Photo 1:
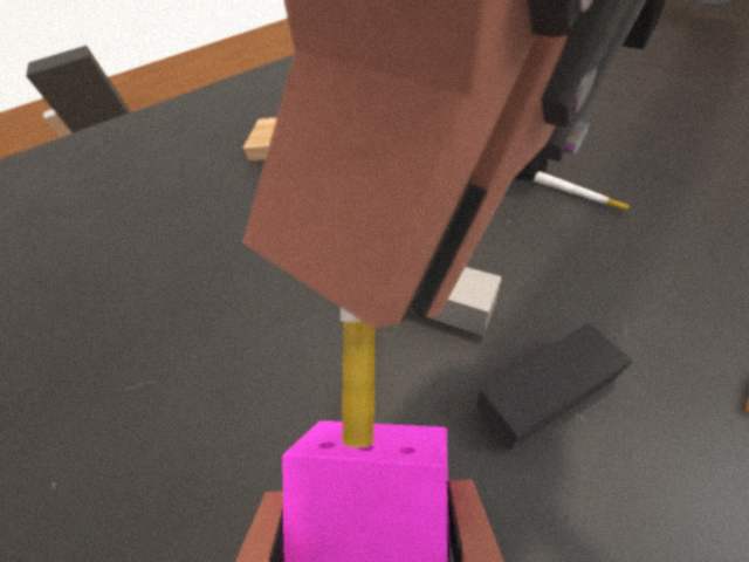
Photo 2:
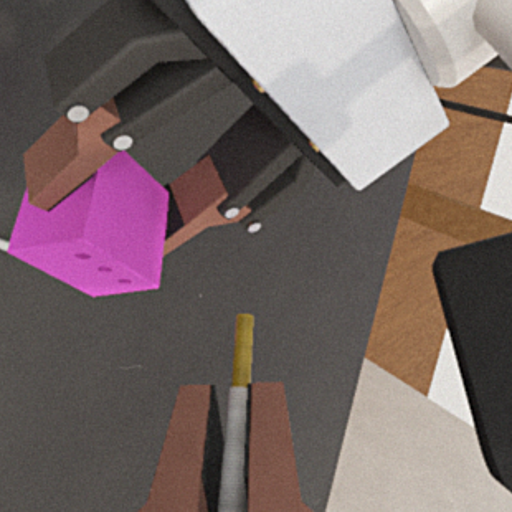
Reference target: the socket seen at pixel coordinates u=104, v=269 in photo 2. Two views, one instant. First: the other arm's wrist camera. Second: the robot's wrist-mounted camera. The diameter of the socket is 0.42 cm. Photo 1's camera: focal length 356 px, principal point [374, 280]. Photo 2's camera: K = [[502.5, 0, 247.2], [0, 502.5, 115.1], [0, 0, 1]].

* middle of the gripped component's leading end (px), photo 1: [357, 442]
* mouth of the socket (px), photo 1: [366, 447]
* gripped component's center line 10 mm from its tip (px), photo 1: [358, 354]
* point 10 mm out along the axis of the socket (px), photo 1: [365, 406]
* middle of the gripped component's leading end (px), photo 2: [244, 316]
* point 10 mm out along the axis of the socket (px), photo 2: [97, 305]
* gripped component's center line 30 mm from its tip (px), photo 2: [235, 490]
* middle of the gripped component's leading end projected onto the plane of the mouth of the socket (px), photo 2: [245, 228]
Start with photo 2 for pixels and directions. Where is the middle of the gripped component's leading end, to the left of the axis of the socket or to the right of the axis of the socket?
right
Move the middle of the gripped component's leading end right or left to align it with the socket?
left
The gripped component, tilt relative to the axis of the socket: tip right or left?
right
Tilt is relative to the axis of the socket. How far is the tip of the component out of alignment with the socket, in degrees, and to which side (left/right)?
3 degrees, right
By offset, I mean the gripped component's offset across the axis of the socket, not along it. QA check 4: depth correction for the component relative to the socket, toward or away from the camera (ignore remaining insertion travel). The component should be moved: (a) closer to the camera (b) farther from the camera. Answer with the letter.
b
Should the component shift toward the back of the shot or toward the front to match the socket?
Toward the back
